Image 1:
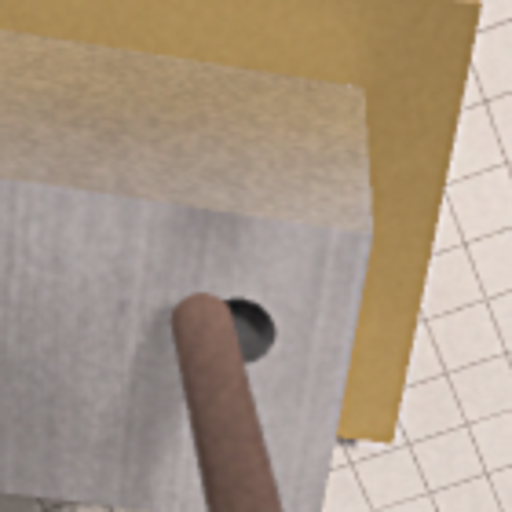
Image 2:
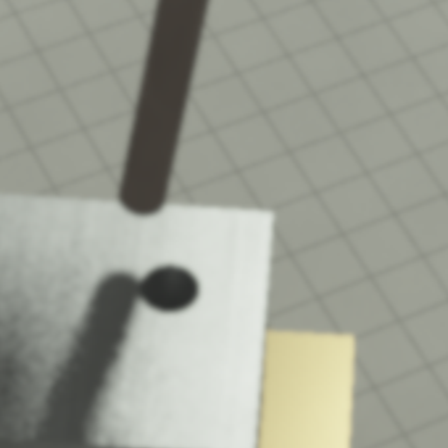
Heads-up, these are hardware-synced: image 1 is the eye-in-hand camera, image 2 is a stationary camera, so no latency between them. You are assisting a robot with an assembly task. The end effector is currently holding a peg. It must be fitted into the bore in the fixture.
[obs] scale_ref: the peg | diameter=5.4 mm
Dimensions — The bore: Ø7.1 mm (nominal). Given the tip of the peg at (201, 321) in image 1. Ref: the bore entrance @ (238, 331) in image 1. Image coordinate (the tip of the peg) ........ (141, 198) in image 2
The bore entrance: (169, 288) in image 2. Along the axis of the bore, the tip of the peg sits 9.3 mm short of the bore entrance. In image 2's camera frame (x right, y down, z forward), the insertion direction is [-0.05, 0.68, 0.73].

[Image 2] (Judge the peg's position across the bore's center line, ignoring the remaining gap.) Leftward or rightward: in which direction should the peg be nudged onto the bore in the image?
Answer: Rightward
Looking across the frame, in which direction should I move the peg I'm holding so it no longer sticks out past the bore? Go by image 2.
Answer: To the right.
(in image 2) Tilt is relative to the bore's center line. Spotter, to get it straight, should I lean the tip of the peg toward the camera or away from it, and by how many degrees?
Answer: Away from the camera, 4°
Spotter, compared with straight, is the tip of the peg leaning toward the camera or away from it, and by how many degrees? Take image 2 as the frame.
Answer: Toward the camera, 4°
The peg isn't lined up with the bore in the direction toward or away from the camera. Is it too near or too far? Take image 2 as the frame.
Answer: Too far
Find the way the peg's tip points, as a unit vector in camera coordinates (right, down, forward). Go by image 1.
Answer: [-0.19, -0.51, 0.84]
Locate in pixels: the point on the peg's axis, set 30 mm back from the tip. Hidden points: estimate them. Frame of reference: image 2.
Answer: (181, 8)
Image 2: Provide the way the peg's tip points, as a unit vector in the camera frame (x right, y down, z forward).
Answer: [-0.19, 0.72, 0.67]
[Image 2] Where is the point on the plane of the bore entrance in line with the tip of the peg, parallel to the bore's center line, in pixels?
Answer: (141, 249)
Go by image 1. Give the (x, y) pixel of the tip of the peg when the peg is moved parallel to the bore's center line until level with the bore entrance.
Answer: (206, 275)
